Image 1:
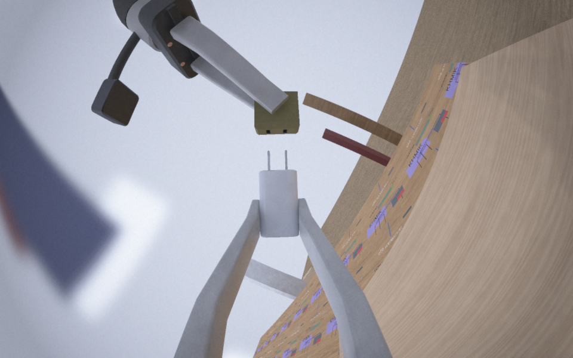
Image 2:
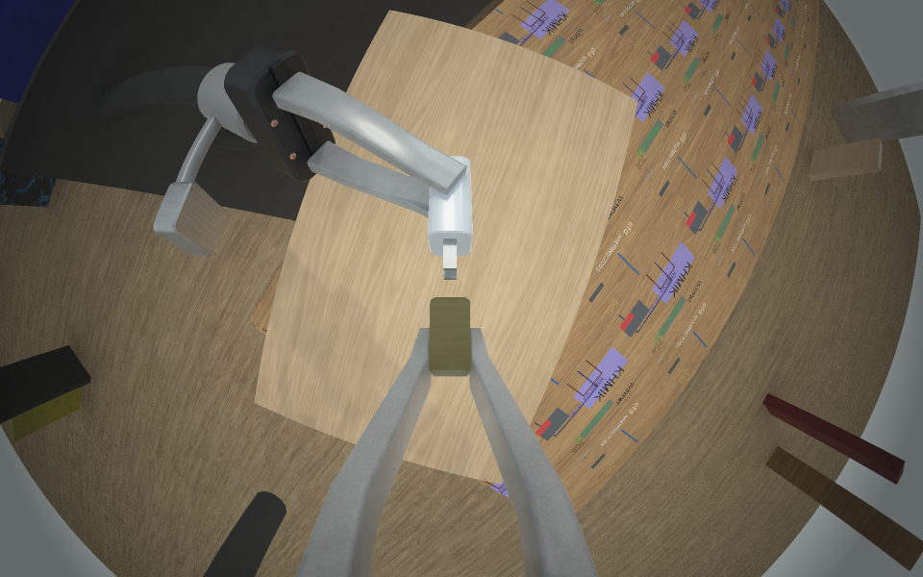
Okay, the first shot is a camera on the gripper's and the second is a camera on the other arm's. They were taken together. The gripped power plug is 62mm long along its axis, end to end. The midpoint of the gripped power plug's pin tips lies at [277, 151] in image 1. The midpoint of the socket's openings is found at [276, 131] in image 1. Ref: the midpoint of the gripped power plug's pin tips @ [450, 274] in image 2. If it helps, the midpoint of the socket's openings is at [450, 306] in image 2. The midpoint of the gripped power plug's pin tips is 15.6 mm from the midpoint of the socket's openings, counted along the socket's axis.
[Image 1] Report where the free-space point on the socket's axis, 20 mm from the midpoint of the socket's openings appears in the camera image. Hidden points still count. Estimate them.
[277, 157]
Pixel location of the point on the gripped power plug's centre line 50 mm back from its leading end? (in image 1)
[279, 219]
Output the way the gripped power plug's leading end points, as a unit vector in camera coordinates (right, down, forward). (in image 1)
[-0.03, -0.99, 0.11]
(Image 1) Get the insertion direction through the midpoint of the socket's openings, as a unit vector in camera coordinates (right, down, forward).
[-0.03, -0.99, 0.11]
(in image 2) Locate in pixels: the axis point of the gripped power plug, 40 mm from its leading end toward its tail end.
[450, 203]
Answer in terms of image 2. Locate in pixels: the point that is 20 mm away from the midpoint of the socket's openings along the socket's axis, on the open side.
[450, 266]
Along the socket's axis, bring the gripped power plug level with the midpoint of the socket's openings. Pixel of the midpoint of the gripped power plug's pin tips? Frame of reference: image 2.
[450, 306]
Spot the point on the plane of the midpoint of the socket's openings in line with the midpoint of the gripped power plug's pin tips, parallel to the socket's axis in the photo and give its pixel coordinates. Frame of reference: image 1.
[276, 131]
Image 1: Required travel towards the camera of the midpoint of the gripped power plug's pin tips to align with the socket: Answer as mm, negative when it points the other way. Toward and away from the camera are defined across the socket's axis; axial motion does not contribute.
0.0
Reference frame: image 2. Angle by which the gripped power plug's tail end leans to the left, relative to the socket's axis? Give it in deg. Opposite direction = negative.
0
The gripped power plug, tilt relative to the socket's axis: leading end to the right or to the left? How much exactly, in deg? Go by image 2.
0 deg
